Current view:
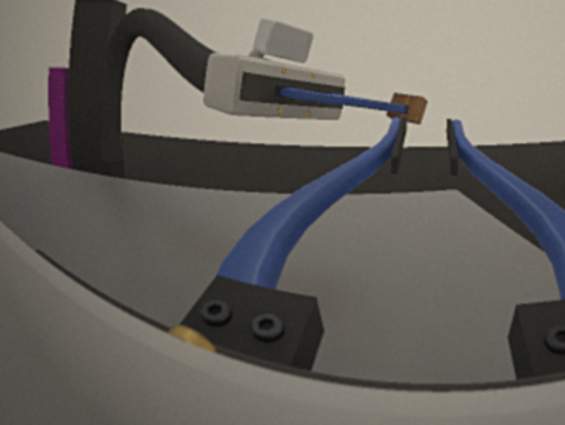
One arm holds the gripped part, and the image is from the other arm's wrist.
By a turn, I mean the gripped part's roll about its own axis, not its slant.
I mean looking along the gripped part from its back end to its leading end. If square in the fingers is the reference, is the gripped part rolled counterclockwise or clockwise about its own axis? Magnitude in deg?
Counterclockwise, 20°
